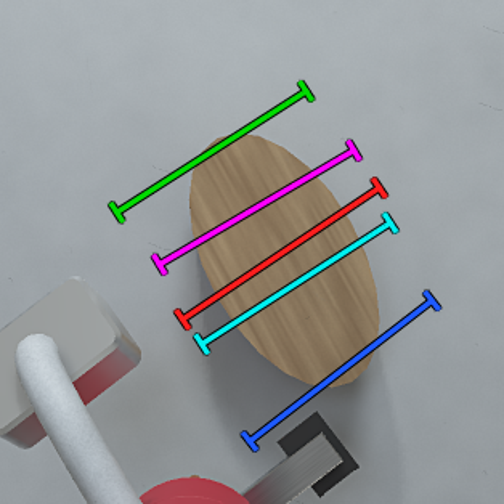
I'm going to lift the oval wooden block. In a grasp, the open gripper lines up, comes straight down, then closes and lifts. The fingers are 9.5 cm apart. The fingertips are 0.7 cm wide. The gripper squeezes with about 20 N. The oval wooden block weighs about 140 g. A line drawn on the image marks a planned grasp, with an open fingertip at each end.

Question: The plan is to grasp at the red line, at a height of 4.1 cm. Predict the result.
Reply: It's held firmly, and lifts cleanly.
